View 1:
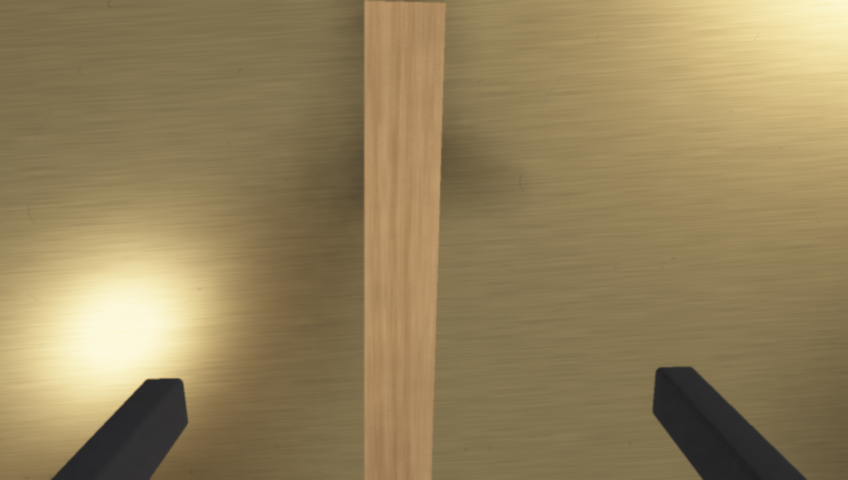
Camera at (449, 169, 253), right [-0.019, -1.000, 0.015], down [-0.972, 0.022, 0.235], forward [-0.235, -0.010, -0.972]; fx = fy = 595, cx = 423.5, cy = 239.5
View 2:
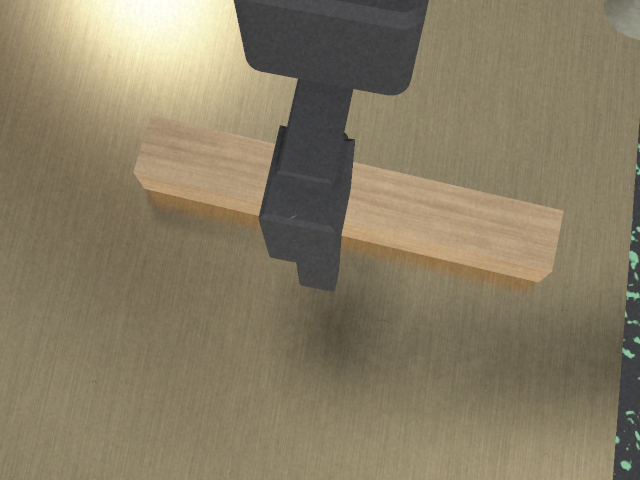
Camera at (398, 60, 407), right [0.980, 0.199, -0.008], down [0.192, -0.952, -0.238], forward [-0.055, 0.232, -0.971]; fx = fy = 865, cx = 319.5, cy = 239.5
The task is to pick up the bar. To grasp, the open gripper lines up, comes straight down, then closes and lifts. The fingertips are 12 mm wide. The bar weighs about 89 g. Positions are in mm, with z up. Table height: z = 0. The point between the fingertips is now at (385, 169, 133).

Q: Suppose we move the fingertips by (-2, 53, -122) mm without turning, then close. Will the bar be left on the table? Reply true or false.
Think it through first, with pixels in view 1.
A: Open fingertips: (169, 264) and (415, 259)
Their height above the table: 12 mm
Way in: a finger hits the bar at (419, 280).
Answer: true

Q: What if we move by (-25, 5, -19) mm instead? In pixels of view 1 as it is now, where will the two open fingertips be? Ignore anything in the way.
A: (206, 452) and (598, 442)

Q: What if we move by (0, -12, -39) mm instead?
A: (279, 330) and (638, 323)

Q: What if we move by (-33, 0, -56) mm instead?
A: (263, 407) and (578, 400)

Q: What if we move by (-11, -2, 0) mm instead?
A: (204, 444) and (659, 434)

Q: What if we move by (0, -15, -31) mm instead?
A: (286, 341) and (663, 333)

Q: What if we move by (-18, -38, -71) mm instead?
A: (381, 343) and (679, 336)

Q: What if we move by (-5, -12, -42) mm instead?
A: (282, 344) and (634, 336)
